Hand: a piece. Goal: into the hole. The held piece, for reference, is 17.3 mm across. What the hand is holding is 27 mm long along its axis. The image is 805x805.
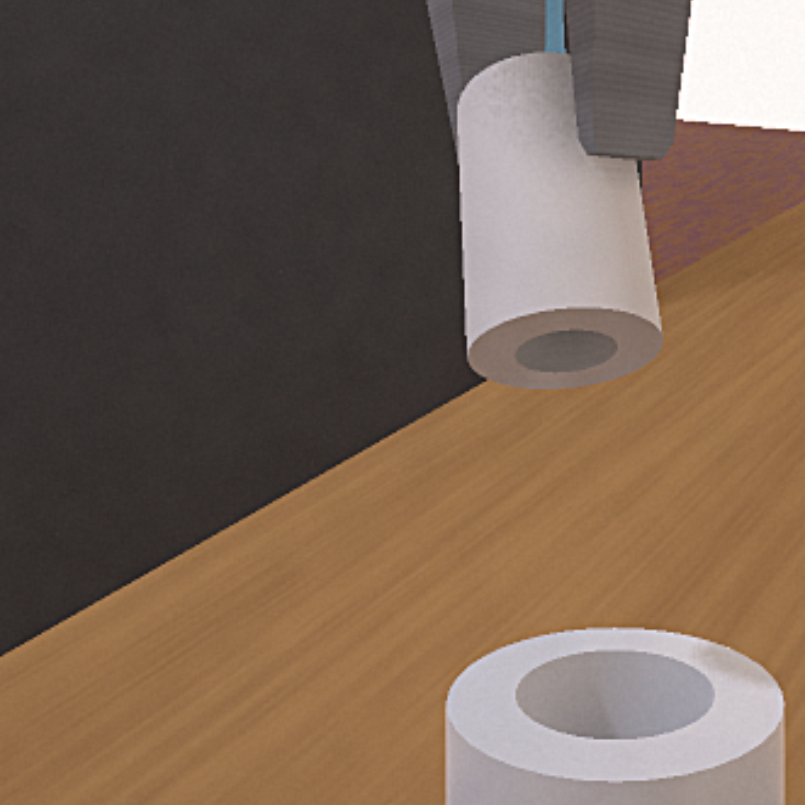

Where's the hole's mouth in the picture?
(615, 689)

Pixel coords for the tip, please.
(566, 352)

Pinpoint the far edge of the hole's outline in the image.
(612, 650)

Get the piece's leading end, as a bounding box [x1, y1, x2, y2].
[467, 307, 662, 389]

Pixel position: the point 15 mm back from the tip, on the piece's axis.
(552, 209)

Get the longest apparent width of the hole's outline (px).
199

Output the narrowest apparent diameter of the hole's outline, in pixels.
89

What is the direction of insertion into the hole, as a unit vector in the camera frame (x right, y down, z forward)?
[0.00, 1.00, 0.02]

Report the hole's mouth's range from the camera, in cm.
8.3 cm

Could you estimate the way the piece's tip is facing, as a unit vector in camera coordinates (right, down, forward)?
[0.11, 0.90, -0.42]

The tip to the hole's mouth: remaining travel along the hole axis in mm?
30.8 mm

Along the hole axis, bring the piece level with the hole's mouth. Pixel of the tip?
(566, 698)

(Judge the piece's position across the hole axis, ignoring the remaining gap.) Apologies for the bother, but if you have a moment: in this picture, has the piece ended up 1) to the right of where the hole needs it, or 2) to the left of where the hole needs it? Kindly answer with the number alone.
2

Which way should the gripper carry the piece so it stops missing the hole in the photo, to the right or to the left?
It should carry it to the right.

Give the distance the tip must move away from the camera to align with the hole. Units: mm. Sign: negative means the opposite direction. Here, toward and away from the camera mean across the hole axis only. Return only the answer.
1.6

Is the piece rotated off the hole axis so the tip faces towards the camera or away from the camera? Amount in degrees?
26.4° towards

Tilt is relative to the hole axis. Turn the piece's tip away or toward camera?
away

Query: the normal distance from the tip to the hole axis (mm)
4.6
